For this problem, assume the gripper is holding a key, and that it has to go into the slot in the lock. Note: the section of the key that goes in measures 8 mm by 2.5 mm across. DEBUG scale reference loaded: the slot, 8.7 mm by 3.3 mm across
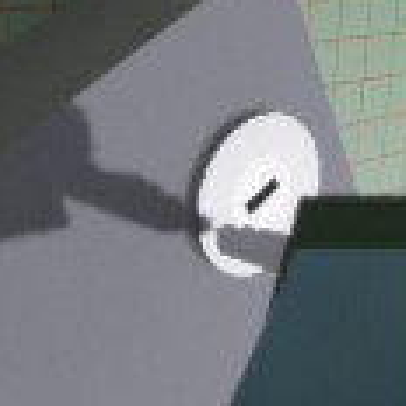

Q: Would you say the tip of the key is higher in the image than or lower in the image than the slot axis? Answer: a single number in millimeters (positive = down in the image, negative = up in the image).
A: 8
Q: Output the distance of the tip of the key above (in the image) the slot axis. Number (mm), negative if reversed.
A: -8
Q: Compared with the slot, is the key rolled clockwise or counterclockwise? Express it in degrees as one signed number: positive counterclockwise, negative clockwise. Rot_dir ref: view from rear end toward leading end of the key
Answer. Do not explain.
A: -12
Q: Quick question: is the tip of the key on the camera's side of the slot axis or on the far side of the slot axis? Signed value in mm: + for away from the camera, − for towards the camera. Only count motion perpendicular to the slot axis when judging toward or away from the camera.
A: -7
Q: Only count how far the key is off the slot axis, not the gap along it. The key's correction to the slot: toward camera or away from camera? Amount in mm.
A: Away from camera, 7 mm.
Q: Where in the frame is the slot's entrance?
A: (262, 195)
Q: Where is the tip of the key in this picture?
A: (222, 231)
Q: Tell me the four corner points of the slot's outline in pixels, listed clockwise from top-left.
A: (242, 204), (276, 173), (281, 186), (248, 218)
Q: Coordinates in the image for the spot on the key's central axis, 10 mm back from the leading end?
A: (265, 245)
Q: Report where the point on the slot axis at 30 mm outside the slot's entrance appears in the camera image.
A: (399, 246)
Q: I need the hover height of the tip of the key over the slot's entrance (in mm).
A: 1
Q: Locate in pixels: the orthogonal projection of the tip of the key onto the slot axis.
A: (268, 197)
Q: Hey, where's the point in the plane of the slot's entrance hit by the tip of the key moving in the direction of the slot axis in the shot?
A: (216, 229)
